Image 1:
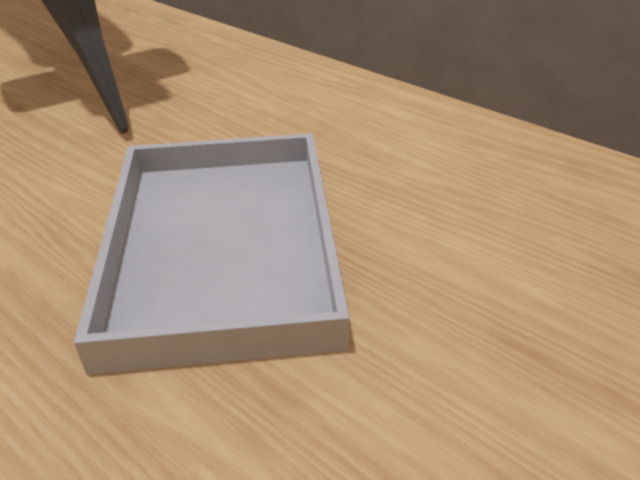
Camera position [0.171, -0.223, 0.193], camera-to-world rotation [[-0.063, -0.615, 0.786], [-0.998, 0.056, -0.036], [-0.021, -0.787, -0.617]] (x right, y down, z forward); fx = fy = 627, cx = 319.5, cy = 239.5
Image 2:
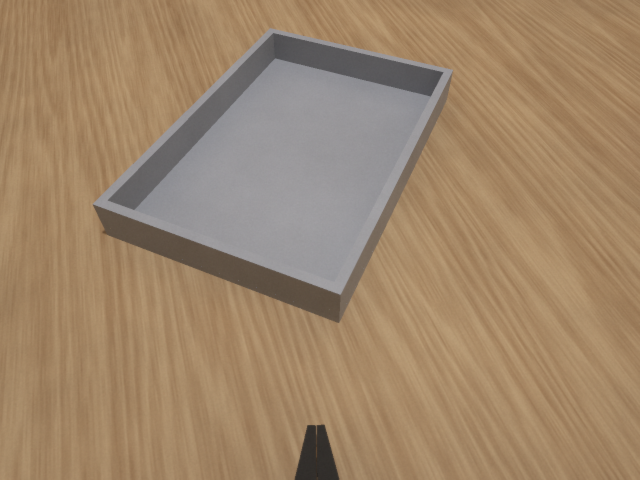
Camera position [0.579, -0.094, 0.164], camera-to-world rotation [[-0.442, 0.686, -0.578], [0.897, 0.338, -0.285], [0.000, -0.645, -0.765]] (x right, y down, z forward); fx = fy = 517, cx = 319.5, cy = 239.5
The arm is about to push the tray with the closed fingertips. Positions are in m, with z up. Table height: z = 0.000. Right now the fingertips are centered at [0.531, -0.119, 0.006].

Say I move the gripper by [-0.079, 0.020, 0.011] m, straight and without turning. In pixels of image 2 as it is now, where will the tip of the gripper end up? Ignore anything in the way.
[462, 253]

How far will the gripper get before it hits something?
All the way

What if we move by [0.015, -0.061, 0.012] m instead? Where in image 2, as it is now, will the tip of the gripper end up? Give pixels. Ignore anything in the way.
[111, 379]
